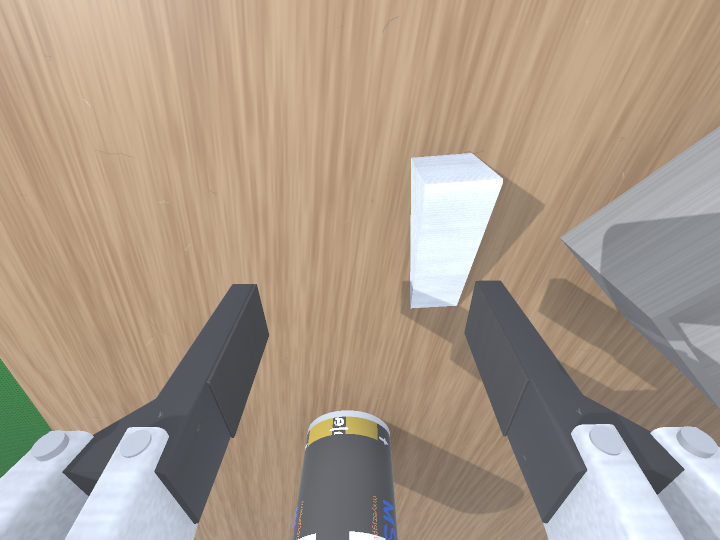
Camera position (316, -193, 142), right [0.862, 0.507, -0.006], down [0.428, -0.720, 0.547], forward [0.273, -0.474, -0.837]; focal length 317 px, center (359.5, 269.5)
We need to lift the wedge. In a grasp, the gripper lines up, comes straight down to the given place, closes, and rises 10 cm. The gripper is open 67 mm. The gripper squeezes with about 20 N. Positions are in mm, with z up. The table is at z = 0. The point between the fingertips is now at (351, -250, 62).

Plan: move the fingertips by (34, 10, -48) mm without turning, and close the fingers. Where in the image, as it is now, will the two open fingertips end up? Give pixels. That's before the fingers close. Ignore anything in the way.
(367, 258) and (512, 256)

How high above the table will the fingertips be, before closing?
15 mm

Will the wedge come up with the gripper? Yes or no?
Yes
